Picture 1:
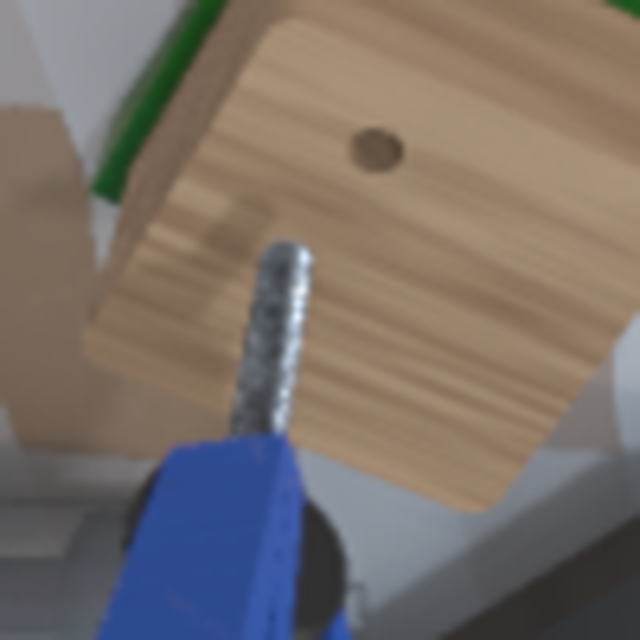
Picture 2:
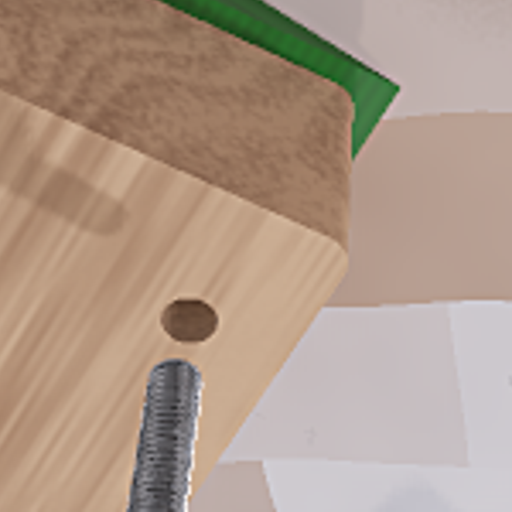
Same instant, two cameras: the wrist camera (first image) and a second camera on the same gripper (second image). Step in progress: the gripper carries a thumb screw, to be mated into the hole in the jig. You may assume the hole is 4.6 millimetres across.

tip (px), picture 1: (286, 259)
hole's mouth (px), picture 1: (375, 151)
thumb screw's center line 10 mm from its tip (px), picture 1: (268, 371)
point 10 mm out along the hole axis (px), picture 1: (365, 246)
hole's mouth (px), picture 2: (189, 320)
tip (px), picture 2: (175, 378)
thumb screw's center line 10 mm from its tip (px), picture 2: (159, 491)
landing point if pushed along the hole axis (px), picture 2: (192, 263)
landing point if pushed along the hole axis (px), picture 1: (305, 146)

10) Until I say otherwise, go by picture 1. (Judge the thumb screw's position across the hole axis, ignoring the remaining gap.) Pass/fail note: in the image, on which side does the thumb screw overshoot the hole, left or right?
Left

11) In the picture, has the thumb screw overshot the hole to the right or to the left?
It has overshot to the left.
